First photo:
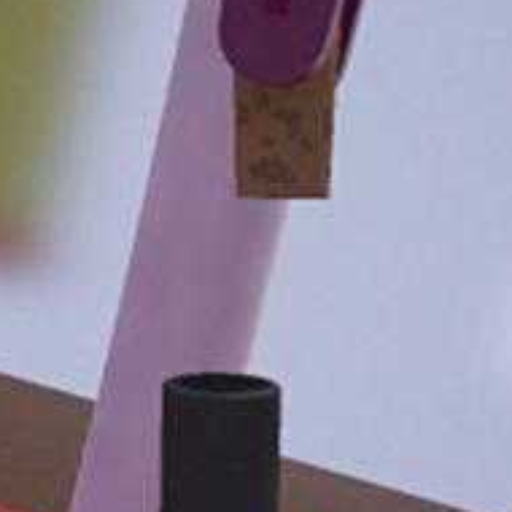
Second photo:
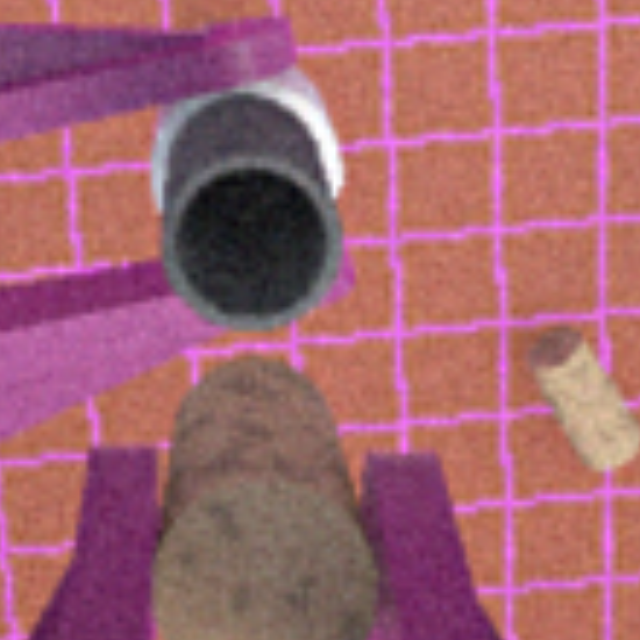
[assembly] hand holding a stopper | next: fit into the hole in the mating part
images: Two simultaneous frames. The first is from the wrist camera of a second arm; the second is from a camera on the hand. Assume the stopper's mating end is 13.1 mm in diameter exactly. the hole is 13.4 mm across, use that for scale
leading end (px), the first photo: [282, 198]
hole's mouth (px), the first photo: [221, 382]
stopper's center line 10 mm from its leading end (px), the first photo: [283, 121]
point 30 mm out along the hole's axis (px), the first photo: [225, 159]
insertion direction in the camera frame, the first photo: [-0.02, 1.00, 0.04]
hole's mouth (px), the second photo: [251, 243]
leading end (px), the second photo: [254, 436]
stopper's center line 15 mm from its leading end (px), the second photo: [260, 520]
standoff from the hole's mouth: 24.9 mm
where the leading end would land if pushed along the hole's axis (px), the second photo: [246, 330]
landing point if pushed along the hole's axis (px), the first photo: [278, 387]

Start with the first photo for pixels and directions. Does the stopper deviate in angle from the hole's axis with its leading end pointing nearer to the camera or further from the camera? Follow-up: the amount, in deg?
0.0°

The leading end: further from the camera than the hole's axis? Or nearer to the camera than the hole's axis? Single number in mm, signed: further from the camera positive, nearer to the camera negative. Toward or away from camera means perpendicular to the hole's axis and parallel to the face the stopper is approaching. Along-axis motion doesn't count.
-1.8

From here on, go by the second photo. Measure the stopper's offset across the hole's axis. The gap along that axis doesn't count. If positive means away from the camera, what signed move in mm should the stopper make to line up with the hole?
-7.7 mm
